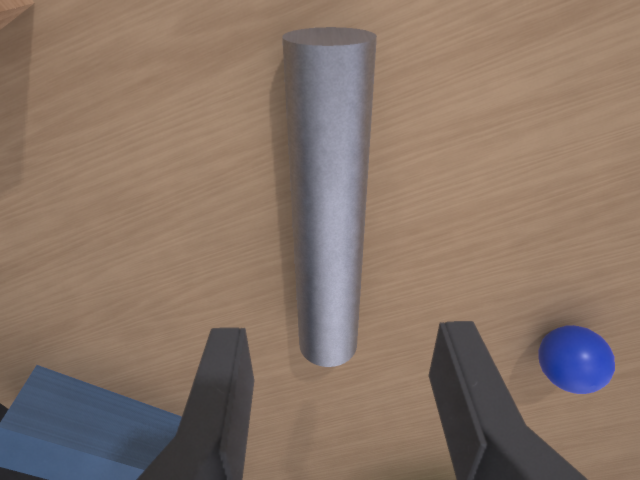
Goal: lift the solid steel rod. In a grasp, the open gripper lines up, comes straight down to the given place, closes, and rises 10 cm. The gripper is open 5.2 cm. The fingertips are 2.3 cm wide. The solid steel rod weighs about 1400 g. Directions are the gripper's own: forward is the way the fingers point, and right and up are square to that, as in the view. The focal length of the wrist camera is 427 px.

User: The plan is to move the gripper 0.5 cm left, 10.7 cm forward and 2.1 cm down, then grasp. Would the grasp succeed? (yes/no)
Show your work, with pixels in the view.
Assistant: Open fingertips: (269, 215) and (369, 212)
Their height above the table: 1.0 cm
Way in: clear.
The fingers overlap it by 2.6 cm from their tips.
Width at the pads: 3.5 cm
Once gripped, the pads press on it head-on.
Weight: about 1400 g
Center of mass: (328, 226), 0.2 cm horizontally from the middle of where it's gripped
The pads can hold that.
Answer: yes
